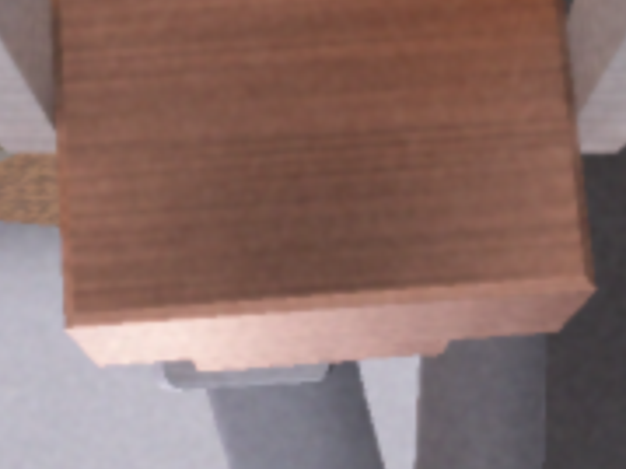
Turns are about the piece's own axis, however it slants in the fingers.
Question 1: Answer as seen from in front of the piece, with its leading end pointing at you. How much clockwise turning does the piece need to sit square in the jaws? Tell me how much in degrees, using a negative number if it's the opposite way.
-4.2
